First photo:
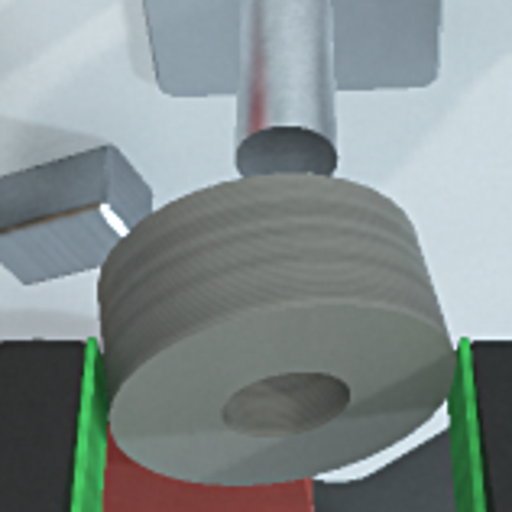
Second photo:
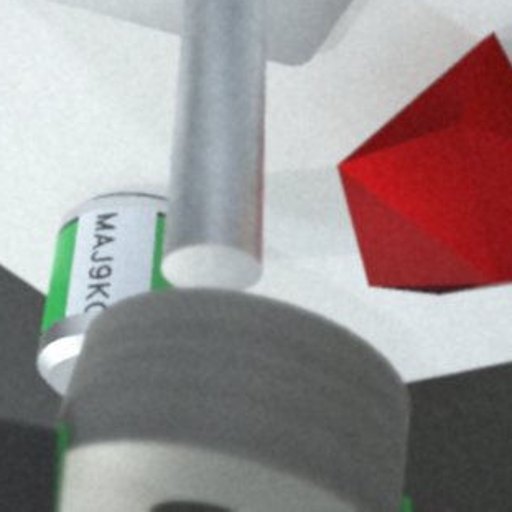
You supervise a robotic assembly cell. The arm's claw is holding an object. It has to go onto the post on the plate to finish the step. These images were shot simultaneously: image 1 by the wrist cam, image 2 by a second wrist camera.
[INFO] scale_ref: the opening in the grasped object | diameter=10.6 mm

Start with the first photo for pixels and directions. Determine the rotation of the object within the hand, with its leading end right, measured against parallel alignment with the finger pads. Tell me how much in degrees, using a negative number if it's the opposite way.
-10
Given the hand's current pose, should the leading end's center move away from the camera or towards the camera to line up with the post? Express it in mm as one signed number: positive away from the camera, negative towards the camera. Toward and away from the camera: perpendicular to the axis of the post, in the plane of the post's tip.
-3
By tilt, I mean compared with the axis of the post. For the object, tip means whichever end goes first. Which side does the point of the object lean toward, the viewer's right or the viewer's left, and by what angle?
The viewer's left, 10°
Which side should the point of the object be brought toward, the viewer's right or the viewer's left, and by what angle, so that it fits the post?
The viewer's right, 10°
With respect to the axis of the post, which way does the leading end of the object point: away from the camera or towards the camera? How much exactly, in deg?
away, 1°
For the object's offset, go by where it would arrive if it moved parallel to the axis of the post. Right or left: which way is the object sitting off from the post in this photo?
left
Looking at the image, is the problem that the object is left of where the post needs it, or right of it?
It's left of it.
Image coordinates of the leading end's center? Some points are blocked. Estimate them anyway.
[259, 279]
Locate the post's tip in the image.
[286, 160]
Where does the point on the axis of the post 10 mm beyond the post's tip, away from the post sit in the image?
[286, 246]
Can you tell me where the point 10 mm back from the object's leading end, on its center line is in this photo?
[279, 373]
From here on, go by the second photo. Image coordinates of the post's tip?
[211, 270]
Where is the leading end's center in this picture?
[243, 378]
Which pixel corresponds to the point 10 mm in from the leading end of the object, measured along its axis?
[220, 490]
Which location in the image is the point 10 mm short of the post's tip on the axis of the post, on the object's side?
[206, 370]
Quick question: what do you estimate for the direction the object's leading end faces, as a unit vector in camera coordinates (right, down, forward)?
[0.21, -0.71, 0.67]
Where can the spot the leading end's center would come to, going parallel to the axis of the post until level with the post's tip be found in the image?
[247, 262]
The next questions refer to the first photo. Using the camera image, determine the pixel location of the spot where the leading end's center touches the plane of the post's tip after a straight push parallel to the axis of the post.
[261, 181]
